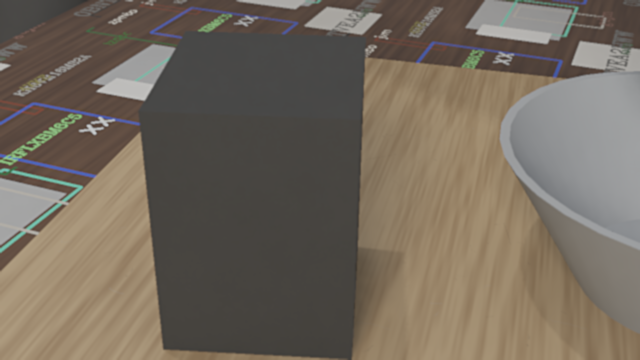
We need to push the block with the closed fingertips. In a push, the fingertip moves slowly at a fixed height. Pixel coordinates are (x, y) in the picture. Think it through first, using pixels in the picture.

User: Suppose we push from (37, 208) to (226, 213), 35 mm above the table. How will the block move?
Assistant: Center of mass: (266, 190)
The line of the push goes through the center of mass.
That leaves almost no lever to turn it.
Answer: It slides along with almost no turn.
